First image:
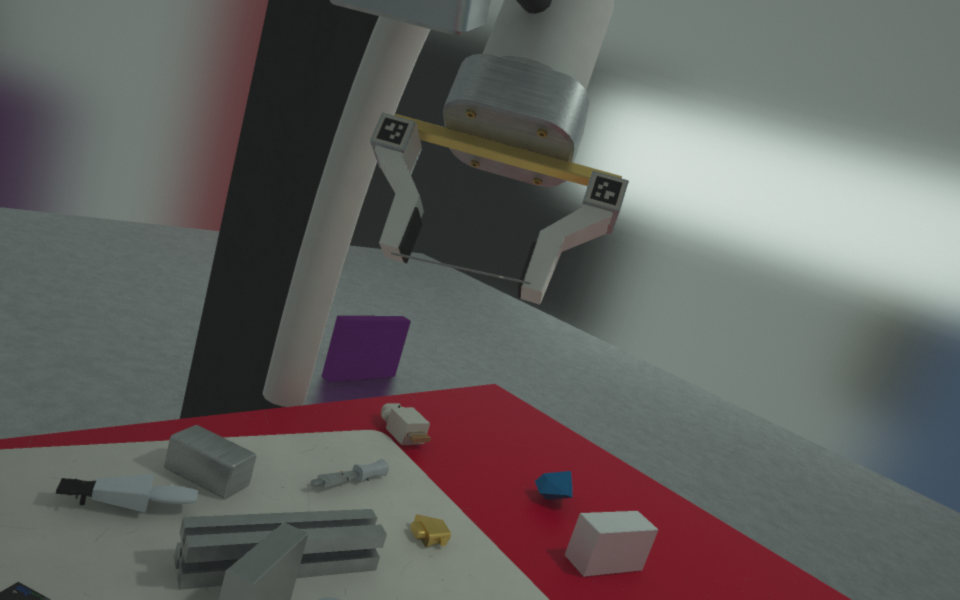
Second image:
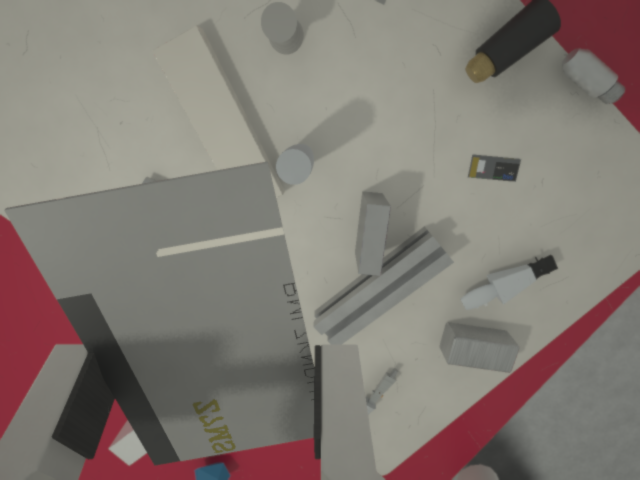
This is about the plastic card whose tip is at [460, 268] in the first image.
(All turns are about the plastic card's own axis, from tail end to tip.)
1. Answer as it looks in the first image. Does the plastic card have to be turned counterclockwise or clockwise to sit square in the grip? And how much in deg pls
Clockwise, 5°
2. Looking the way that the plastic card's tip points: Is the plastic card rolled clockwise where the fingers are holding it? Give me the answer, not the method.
Yes
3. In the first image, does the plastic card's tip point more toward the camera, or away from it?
Toward
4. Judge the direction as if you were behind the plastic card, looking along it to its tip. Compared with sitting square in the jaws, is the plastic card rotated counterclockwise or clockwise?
Clockwise
